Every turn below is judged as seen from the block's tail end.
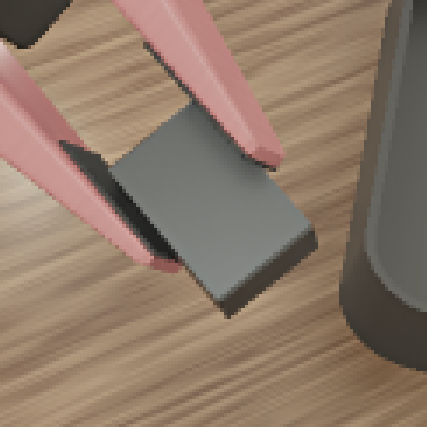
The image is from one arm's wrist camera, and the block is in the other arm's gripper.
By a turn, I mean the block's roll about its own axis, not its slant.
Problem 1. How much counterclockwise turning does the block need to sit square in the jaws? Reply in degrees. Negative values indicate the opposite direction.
-19
